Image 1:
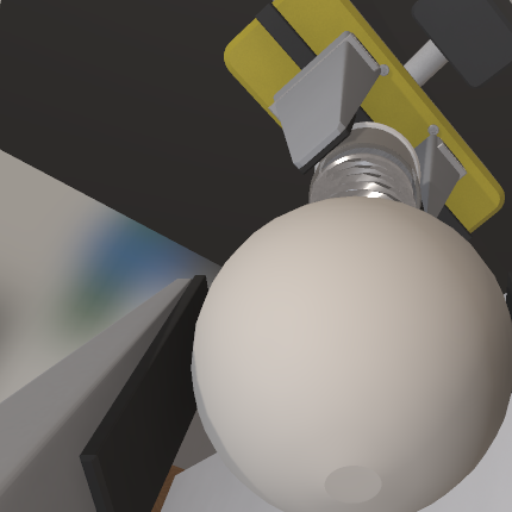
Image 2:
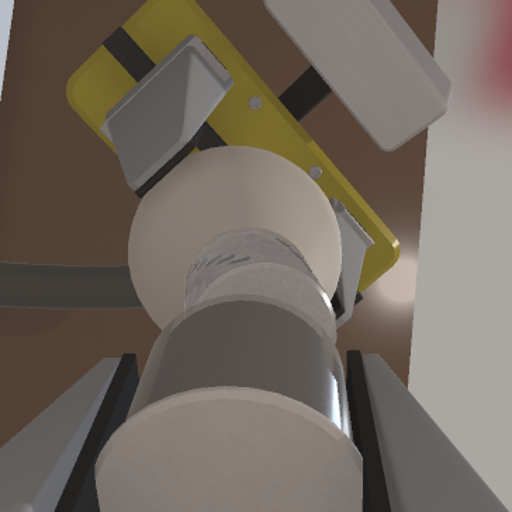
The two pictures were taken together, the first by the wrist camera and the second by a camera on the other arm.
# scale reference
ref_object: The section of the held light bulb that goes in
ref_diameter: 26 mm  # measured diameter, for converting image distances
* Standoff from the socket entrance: 11.5 mm
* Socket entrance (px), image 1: (365, 198)
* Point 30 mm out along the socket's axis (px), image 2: (254, 300)
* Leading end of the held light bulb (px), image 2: (263, 335)
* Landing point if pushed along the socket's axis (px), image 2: (260, 371)
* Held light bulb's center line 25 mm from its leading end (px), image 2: (248, 291)
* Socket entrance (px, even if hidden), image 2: (245, 382)

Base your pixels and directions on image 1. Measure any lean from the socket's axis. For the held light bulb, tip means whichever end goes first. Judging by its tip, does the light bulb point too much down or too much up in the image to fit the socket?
up

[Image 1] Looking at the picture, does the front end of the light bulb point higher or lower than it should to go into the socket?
higher
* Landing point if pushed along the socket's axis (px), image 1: (364, 187)
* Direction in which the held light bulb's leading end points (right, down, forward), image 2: [0.15, 0.30, -0.94]

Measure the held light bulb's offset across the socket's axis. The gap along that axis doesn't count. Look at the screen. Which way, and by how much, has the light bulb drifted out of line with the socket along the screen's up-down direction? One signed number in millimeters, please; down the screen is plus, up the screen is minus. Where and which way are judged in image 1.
-3.1 mm

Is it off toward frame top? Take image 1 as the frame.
Yes
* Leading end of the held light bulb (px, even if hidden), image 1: (363, 199)
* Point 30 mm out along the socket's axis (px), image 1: (361, 234)
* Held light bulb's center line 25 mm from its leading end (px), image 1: (361, 251)

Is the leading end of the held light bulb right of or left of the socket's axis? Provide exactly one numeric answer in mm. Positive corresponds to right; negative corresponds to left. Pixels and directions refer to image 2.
2.2

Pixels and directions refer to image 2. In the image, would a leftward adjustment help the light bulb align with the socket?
Yes
